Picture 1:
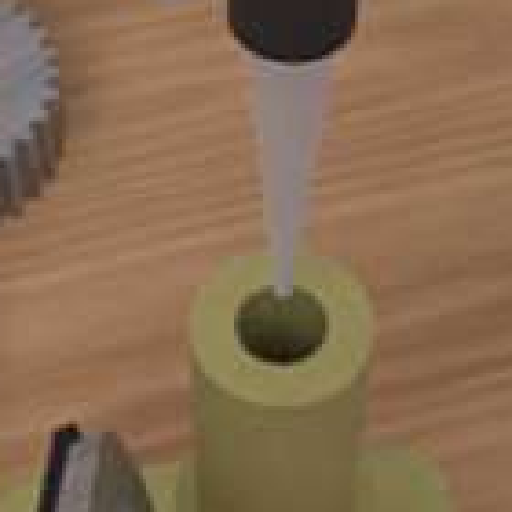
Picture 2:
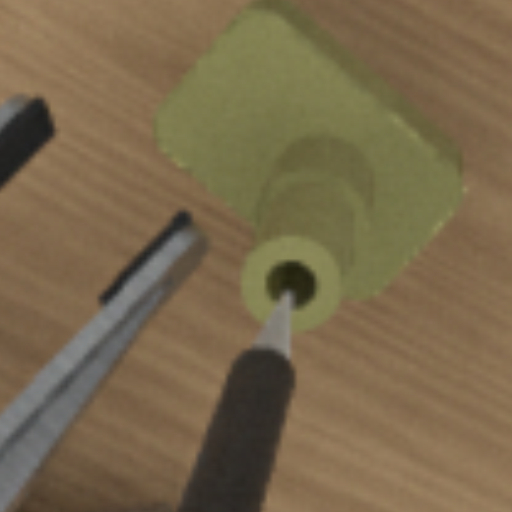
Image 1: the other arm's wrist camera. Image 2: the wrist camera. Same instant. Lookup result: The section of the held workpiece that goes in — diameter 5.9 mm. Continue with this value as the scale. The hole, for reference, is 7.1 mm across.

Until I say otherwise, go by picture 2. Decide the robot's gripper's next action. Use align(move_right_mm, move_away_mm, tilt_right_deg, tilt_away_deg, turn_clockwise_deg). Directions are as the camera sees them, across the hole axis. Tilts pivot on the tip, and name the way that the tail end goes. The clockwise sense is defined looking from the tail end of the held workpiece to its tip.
align(0.0, 0.0, 0, 0, 0)
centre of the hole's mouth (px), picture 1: (281, 324)
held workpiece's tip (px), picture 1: (282, 290)
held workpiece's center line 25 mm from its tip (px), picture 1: (290, 59)
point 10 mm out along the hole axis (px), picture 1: (284, 246)
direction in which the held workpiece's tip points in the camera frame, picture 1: [-0.02, 0.67, 0.75]
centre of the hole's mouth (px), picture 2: (291, 285)
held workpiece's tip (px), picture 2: (288, 295)
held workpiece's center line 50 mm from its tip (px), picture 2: (237, 455)
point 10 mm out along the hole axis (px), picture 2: (283, 309)
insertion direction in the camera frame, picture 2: [-0.03, -0.27, 0.96]
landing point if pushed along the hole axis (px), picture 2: (291, 285)
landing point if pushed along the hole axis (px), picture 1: (281, 324)
